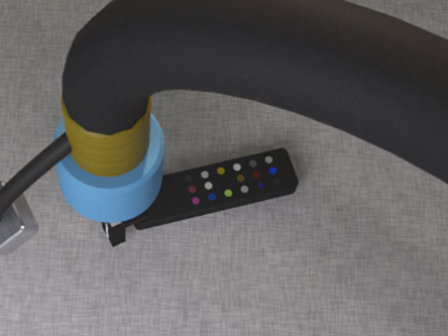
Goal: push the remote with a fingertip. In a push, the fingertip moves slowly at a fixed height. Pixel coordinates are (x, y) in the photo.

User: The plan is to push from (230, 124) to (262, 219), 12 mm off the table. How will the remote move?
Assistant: It slides, and turns clockwise by about 45° (seen from above).
